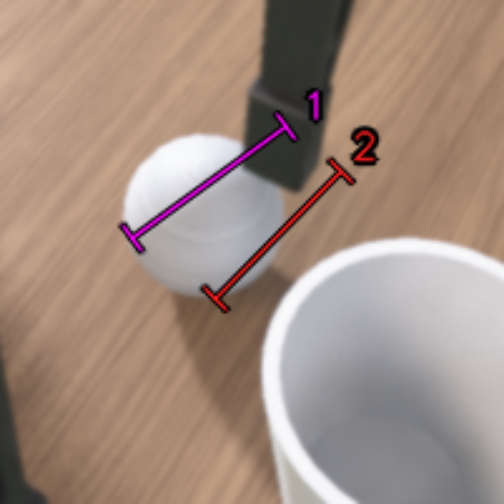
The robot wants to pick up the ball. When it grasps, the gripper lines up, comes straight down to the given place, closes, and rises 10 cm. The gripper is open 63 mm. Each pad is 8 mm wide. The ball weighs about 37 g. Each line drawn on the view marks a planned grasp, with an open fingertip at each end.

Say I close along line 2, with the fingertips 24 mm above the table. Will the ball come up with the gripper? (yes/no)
no
